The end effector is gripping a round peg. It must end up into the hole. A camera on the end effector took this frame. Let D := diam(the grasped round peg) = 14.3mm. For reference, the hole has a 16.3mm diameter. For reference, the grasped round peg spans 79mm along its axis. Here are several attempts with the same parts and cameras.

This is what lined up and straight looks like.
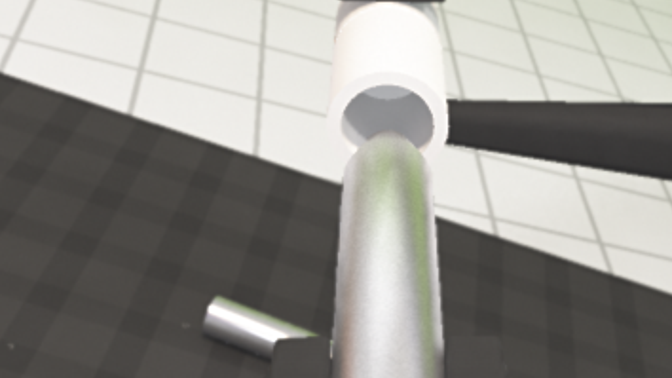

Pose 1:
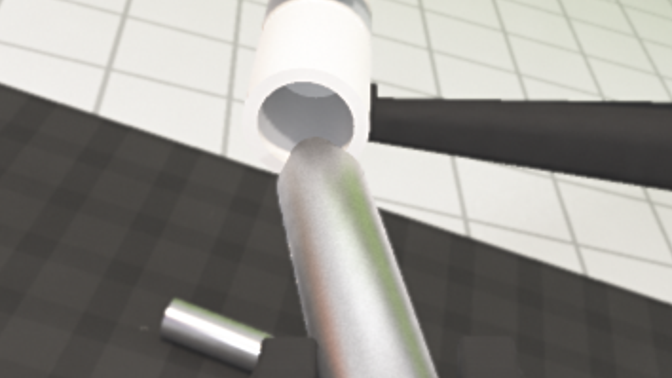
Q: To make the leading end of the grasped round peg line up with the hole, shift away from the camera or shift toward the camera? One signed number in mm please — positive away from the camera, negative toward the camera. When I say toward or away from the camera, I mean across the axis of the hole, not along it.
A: -4.0
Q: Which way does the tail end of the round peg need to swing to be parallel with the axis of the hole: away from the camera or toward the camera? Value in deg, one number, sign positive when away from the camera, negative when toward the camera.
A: 3
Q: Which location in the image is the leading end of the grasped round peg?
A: (314, 159)
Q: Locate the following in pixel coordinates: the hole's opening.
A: (305, 125)

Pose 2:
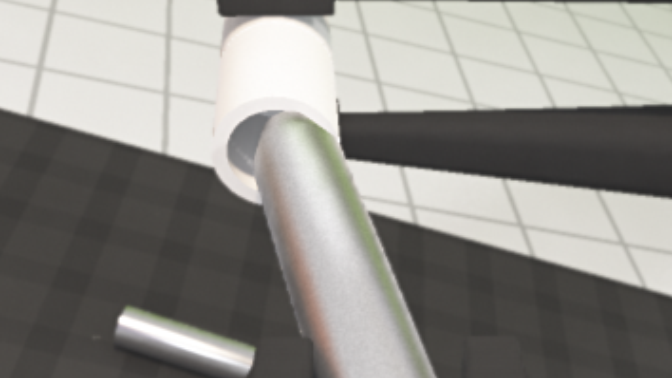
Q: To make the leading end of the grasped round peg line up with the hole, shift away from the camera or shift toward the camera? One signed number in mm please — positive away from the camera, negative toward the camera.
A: 4.4
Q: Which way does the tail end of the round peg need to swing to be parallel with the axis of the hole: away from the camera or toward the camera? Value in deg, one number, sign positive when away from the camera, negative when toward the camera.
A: -3
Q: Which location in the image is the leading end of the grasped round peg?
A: (287, 133)
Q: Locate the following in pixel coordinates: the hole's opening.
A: (276, 153)
